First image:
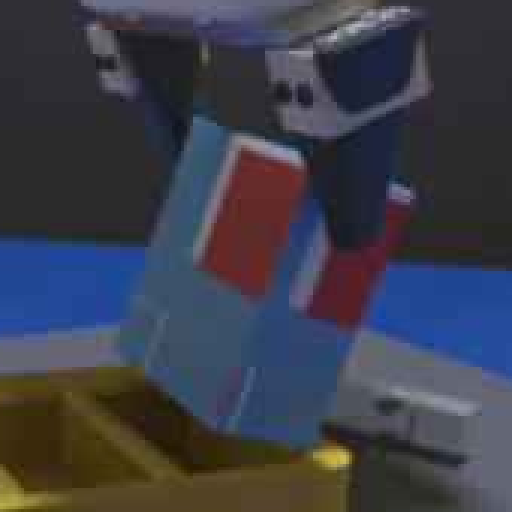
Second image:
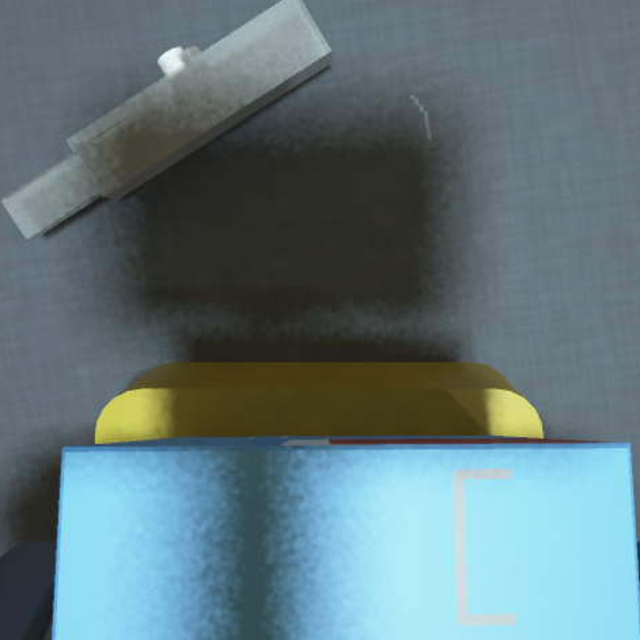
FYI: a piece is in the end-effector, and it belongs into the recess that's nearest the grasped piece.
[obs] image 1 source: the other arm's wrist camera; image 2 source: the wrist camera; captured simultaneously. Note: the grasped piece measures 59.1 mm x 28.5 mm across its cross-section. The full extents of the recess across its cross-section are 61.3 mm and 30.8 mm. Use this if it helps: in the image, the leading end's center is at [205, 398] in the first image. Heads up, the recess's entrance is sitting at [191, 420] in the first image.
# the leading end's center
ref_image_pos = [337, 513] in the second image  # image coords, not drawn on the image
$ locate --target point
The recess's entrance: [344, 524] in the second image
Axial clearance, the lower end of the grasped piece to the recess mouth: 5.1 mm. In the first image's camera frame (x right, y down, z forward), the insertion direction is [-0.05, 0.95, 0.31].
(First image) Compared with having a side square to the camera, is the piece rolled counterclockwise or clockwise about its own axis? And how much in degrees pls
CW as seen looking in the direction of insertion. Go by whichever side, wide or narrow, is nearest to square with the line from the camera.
Counterclockwise, 33 deg
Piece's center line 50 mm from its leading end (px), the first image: [274, 212]
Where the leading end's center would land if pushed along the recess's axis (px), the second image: [337, 502]
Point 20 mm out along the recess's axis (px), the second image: [344, 574]
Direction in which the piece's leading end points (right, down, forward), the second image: [-0.04, 0.15, 0.99]
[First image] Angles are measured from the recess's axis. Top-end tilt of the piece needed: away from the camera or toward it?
The top end needs tilting 6° toward the camera.
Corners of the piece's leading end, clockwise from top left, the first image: [115, 351], [199, 371], [307, 451], [213, 431]
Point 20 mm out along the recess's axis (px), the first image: [196, 345]
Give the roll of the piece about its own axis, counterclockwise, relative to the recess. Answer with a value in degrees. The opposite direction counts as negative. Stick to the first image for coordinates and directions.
0
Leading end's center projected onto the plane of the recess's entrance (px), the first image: [204, 417]
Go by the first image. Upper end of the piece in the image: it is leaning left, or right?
right
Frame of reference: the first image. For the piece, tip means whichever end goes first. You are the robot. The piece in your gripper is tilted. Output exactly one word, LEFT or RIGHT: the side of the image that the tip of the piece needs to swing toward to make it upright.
RIGHT
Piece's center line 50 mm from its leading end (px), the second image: [346, 562]
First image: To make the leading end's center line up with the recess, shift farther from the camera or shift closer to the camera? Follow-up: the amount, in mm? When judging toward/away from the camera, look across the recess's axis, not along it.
Closer, 3.4 mm
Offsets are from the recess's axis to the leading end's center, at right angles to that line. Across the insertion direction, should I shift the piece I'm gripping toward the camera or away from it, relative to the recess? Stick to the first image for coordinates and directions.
I should shift it toward the camera.
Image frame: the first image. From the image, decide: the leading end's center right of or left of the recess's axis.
Right
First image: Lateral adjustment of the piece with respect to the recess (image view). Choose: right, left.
Left
